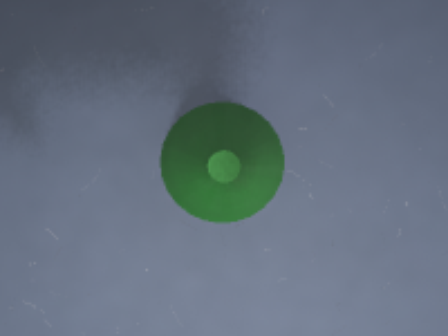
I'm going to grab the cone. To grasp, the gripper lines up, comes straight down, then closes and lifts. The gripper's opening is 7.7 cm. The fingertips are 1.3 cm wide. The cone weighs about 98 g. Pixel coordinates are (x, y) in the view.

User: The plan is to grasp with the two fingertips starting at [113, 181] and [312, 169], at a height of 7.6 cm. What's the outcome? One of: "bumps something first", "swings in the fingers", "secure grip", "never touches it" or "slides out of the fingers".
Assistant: secure grip
